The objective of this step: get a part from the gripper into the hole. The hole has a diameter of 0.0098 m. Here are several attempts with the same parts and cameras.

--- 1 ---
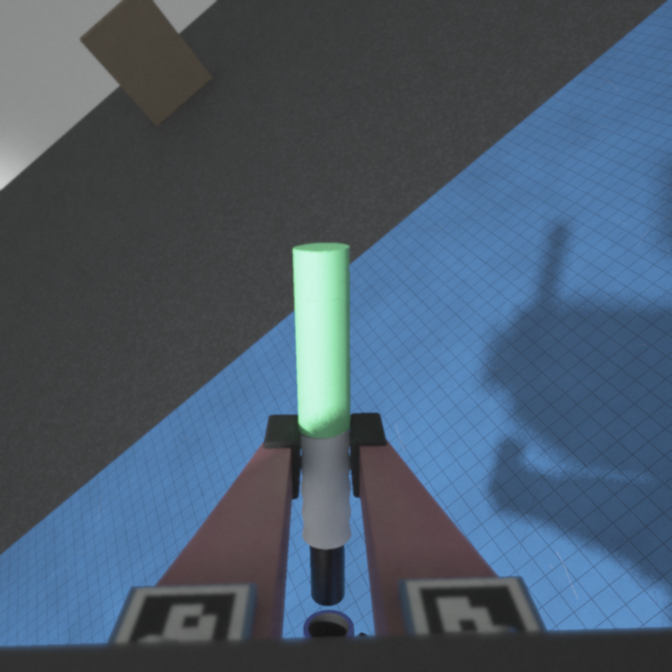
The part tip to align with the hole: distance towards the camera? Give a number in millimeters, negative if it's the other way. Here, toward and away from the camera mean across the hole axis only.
0.0

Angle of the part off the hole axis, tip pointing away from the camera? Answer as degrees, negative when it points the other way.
0

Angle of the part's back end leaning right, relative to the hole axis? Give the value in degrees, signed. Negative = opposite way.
0

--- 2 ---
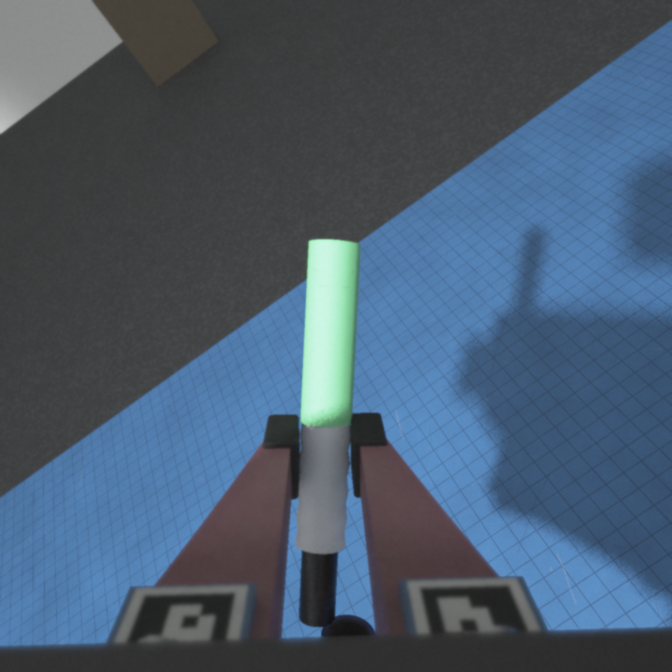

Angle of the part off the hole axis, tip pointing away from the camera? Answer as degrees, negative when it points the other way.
-17

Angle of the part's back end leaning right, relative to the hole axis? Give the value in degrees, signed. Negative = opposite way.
-2
